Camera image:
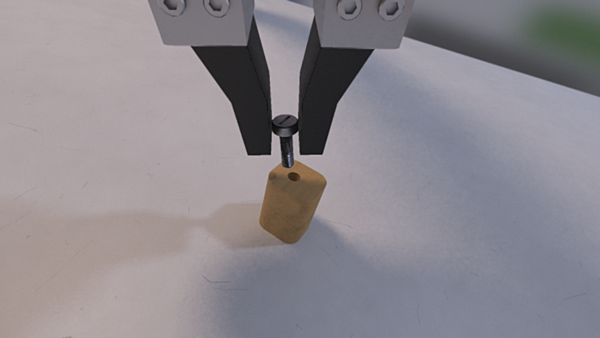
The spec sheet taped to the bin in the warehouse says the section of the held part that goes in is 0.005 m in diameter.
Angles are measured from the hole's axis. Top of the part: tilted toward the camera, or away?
Toward
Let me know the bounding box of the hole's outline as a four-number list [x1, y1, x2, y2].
[287, 172, 300, 181]
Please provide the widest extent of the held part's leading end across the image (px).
12
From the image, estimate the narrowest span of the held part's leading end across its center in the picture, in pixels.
8
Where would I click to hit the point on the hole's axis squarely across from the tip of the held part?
(297, 165)
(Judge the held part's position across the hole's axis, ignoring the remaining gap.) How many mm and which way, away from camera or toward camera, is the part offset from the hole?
1 mm toward the camera.
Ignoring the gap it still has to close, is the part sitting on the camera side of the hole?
Yes
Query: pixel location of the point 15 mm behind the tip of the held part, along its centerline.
(285, 133)
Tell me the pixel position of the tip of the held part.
(288, 164)
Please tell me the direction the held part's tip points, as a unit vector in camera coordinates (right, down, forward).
[0.03, 0.75, 0.66]
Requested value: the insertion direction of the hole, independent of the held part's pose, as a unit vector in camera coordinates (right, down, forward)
[-0.23, 0.74, 0.63]
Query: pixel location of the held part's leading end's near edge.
(286, 168)
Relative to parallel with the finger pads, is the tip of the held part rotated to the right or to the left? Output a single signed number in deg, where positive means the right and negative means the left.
+3
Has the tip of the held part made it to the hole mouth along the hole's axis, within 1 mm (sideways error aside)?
No
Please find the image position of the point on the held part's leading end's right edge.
(293, 165)
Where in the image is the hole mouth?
(294, 176)
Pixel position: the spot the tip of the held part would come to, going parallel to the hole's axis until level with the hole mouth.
(285, 176)
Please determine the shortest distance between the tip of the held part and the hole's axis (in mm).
4
